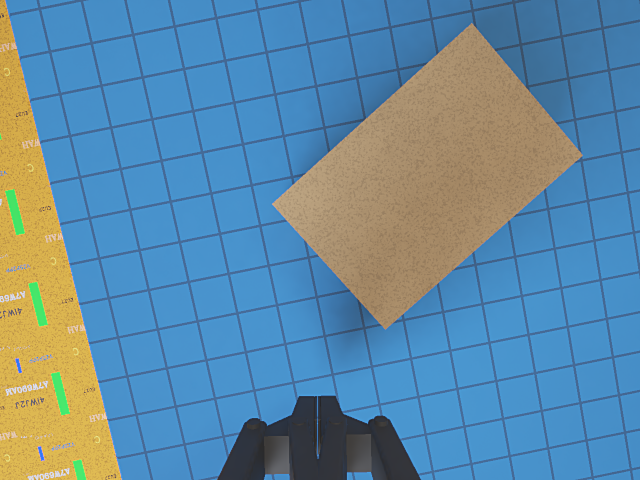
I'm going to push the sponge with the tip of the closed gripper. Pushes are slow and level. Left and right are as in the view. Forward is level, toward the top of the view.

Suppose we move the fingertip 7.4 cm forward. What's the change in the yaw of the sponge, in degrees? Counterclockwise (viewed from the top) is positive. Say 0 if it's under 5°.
-17
